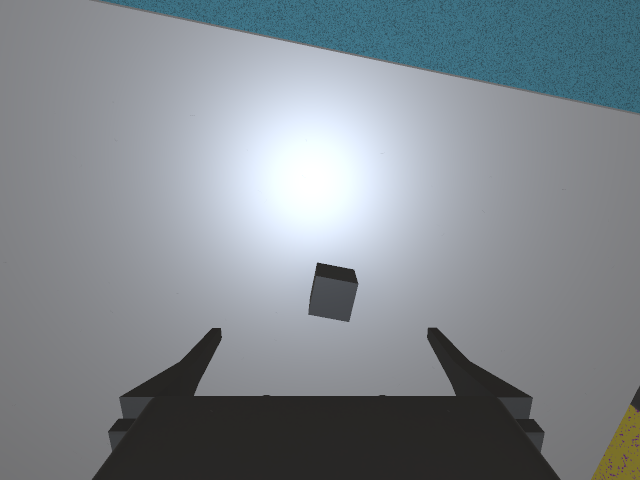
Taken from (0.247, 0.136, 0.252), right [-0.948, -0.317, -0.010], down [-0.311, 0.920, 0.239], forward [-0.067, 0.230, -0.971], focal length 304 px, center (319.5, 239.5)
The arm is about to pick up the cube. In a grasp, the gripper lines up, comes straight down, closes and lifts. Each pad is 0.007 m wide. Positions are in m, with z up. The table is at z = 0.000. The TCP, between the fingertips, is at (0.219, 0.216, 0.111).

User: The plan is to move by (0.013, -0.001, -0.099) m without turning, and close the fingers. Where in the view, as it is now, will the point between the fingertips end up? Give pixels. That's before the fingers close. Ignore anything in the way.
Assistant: (309, 262)

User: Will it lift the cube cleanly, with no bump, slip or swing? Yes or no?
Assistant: No
